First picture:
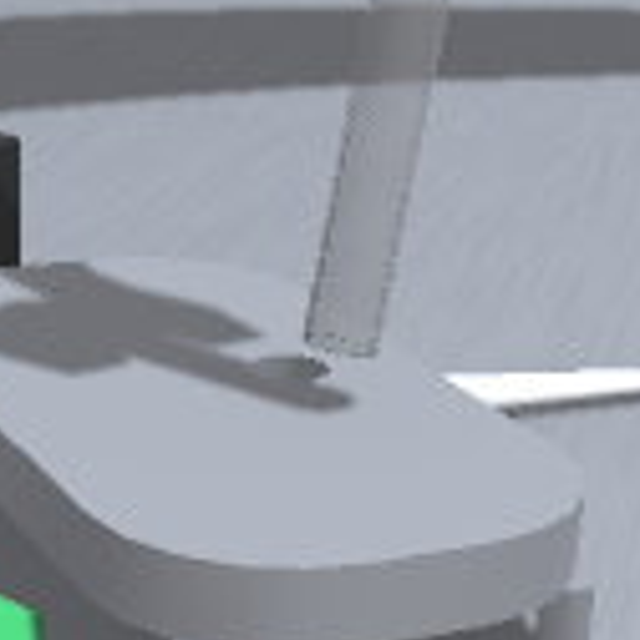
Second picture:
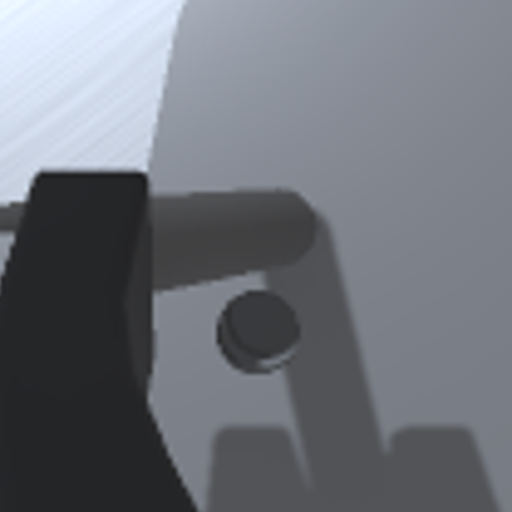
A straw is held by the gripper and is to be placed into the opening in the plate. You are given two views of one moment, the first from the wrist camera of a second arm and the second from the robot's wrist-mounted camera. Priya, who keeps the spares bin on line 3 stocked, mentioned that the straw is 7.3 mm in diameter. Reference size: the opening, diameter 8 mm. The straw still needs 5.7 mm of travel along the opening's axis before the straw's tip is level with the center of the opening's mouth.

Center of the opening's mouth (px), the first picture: (290, 367)
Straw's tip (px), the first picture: (340, 346)
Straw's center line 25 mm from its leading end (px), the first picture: (391, 88)
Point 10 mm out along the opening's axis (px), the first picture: (294, 272)
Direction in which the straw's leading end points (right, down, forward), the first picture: [-0.19, 0.94, 0.27]
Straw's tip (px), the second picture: (278, 227)
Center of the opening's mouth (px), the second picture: (257, 332)
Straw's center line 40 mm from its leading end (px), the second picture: (176, 240)
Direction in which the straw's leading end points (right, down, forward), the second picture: [0.17, 0.13, 0.98]
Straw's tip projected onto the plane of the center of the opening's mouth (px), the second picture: (280, 225)
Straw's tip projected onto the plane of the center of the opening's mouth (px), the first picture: (336, 401)
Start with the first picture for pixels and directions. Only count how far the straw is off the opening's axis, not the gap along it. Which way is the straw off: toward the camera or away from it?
Toward the camera, 9.2 mm.
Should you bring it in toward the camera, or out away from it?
Out away from it
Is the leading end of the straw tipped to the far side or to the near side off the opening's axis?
Near side
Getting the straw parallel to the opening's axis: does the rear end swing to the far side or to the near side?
Near side
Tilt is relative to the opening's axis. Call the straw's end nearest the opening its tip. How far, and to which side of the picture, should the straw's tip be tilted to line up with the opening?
8° to the right
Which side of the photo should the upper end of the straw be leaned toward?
The left.
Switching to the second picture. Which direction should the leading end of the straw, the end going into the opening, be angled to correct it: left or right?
left
